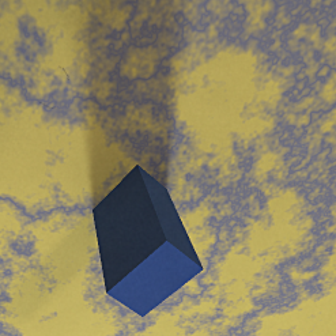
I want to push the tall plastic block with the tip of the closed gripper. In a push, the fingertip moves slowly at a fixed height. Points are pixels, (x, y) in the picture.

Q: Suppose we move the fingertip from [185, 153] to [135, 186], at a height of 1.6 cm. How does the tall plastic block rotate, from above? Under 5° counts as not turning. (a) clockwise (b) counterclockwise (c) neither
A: b
